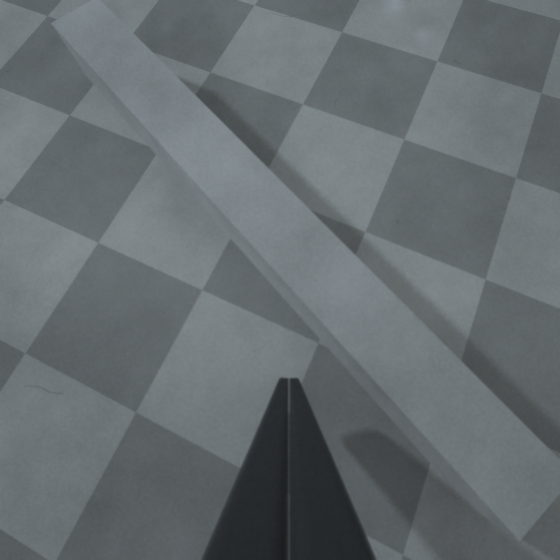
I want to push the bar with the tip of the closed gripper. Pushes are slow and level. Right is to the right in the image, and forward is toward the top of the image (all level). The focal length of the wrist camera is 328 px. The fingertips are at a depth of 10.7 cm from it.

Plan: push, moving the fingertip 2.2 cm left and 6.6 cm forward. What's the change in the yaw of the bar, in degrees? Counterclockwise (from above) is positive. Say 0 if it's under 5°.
0

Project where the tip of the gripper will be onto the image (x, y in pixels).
(229, 209)

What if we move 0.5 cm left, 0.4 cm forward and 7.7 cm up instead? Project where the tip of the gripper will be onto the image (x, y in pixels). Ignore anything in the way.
(242, 372)

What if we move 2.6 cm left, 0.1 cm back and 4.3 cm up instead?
(163, 399)

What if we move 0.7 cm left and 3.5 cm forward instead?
(268, 286)
